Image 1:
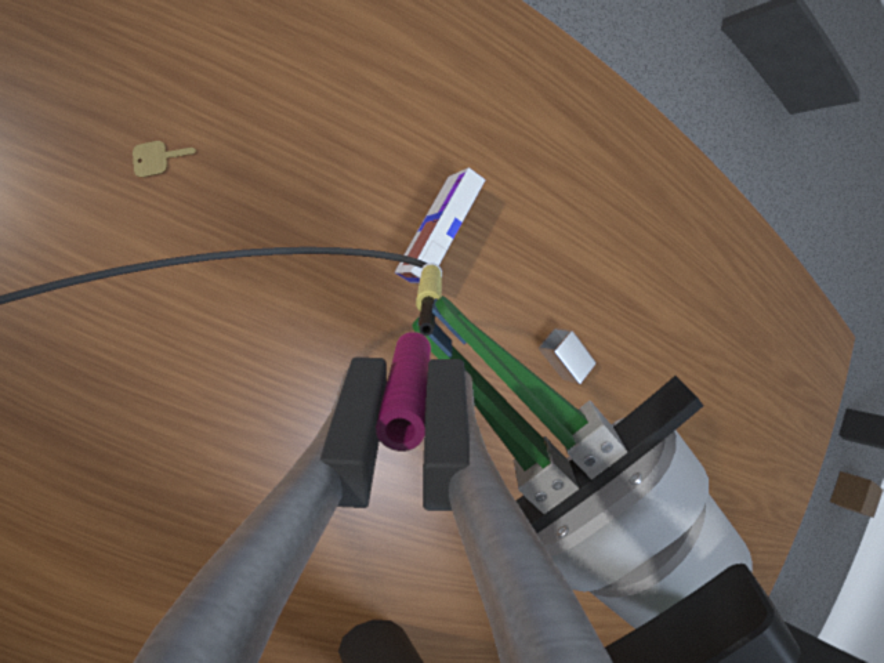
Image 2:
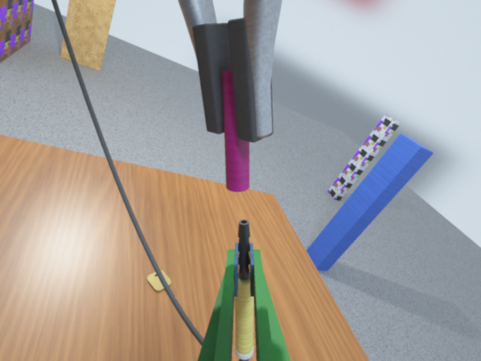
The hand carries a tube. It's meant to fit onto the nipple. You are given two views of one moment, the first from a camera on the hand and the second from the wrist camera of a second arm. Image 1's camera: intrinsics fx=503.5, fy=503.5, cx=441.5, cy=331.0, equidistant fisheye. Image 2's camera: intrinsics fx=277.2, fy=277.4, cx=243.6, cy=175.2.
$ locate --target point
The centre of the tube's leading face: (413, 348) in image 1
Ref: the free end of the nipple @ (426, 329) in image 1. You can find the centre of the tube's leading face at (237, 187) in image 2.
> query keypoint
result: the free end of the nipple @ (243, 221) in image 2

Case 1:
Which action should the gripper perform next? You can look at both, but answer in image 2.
Shift the tube 2 mm to the right and 2 mm nearer to the camera. Then slide it straight on.
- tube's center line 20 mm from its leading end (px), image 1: (408, 377)
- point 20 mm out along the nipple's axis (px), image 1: (424, 353)
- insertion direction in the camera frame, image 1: [0.00, -0.33, 0.94]
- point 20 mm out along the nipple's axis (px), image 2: (243, 178)
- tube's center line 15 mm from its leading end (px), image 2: (237, 152)
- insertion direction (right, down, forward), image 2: [0.00, 0.93, 0.37]
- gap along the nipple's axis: 15 mm
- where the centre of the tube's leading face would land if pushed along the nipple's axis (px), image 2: (238, 219)
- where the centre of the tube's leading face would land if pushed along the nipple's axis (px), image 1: (416, 330)
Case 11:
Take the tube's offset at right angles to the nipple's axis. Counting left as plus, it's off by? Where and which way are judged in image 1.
3 mm
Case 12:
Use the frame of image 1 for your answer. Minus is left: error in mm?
-3 mm
